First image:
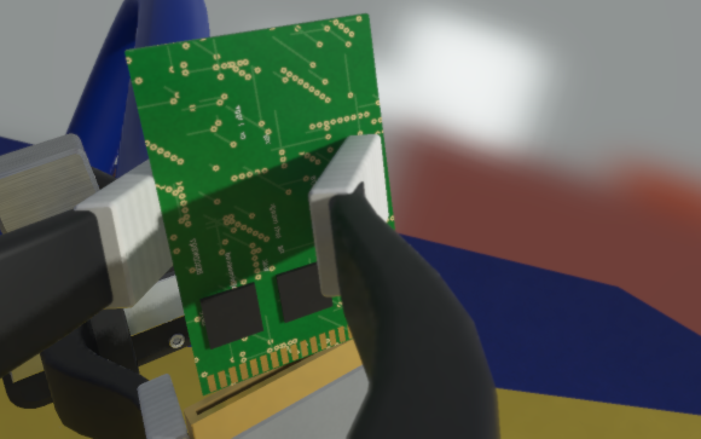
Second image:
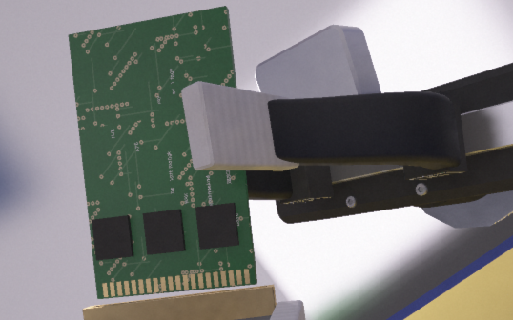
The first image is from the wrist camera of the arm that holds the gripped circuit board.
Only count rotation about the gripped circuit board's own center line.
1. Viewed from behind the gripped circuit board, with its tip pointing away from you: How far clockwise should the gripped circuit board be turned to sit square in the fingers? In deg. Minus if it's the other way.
28.5
